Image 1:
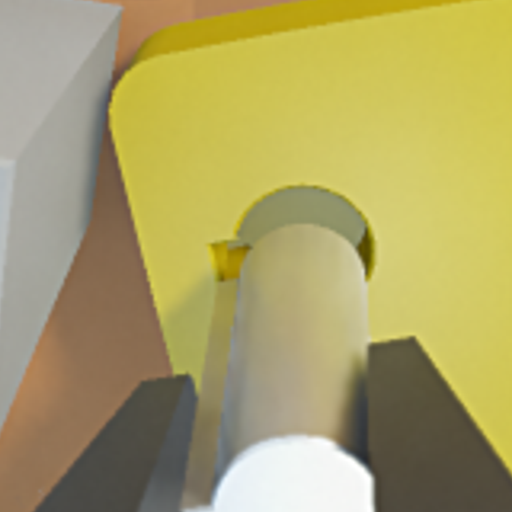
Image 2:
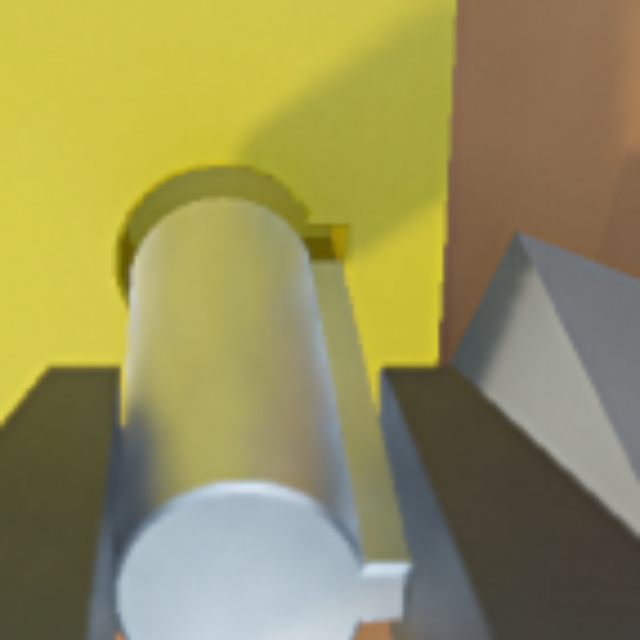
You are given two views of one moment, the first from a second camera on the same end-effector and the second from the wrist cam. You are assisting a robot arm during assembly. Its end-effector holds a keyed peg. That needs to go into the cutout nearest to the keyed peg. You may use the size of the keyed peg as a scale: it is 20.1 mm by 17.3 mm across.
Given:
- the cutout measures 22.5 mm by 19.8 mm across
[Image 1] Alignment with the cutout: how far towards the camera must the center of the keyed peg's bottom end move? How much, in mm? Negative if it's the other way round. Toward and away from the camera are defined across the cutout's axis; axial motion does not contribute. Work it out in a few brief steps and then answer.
Image 1: tip at (302, 281), cutout at (302, 253)
Image 2: tip at (221, 281), cutout at (218, 261)
Let g be the gap along the axis, d the offset away from image 1's camera, and s the offset to the right in image 1
s ≈ 0.0 mm
In image 1 it looks 3.8 mm out along the axis: 0.39 g + 0.92 d = 3.8
In image 2 it looks 1.9 mm out along the axis: 0.37 g - 0.9 d - 0.25 s = 1.9
Solving: g = 7.5 mm, d = 1.0 mm
Answer: +1.0
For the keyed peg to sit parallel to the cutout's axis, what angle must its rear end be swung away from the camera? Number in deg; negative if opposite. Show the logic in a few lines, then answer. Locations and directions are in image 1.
Tip at (302, 281)
50 mm back along its center line: (298, 480)
If it were straight, that would be at (298, 480)
The difference has a component of 0.0 px nearer to the camera
At about 8.17 px/mm, that's 0.0 / 8.17 = 0.0 mm
Its rear end leans asin(0.0 / 50) = 0° that way
Answer: 0
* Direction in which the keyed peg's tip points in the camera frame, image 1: [-0.03, -0.46, 0.89]
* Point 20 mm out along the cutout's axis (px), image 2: (223, 343)
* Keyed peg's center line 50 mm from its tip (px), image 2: (237, 550)
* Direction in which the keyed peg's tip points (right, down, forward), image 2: [0.00, -0.33, 0.94]
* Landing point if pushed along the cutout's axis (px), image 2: (220, 252)
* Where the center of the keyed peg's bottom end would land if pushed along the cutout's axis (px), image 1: (303, 260)
